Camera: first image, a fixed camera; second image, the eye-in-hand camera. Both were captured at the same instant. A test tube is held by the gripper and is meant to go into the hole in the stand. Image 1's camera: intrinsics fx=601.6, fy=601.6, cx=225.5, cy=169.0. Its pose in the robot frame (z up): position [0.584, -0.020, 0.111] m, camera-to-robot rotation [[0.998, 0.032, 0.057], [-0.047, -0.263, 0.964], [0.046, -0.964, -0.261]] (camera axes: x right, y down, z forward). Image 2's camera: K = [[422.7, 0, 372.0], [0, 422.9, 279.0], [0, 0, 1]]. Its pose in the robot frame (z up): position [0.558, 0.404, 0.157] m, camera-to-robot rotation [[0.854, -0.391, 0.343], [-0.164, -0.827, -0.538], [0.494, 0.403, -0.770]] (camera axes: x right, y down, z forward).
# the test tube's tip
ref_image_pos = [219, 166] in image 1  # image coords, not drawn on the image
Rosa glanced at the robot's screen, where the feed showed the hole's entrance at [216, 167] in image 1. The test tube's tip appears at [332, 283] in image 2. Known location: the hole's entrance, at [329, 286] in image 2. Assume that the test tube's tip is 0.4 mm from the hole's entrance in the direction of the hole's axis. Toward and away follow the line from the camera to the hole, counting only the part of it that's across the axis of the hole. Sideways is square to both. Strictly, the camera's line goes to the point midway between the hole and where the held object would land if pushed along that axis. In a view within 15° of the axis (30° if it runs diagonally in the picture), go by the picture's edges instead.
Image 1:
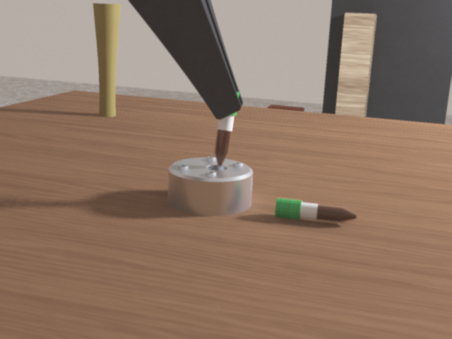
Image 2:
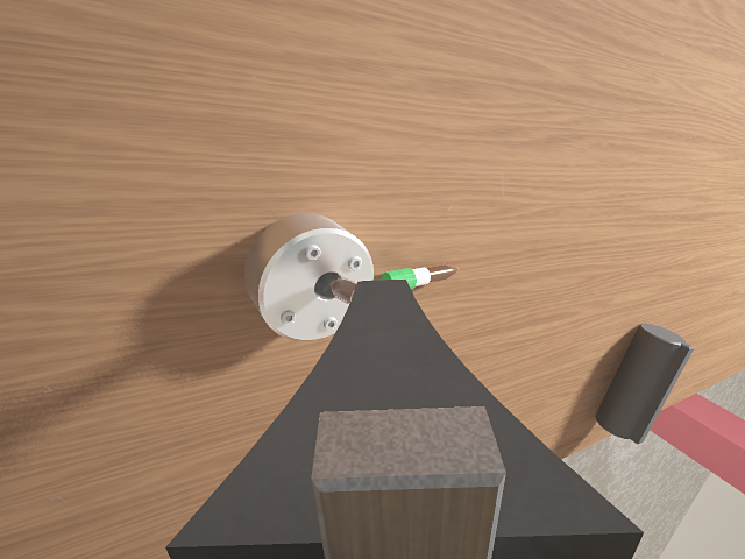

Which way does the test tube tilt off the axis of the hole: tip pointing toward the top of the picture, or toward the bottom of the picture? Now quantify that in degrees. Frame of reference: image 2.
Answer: 10 degrees down

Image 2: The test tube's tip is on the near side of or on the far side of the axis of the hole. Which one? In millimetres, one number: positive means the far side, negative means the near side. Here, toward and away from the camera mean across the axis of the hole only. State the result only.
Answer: 0

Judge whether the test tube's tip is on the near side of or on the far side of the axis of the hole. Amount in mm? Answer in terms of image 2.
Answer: 0 mm

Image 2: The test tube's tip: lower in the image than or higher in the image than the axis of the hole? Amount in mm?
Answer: 2 mm higher

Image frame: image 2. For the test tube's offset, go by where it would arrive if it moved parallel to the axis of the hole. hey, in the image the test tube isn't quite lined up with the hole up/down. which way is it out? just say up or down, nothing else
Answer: up
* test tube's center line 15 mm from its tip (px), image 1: [223, 141]
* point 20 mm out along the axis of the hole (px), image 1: [218, 133]
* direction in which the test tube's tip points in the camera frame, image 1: [-0.14, 0.99, 0.09]
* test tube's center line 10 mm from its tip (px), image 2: [345, 289]
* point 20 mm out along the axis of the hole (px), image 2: [352, 309]
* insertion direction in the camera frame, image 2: [-0.49, -0.40, 0.77]
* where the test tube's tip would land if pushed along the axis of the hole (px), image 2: [332, 283]
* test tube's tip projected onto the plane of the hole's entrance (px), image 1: [219, 167]
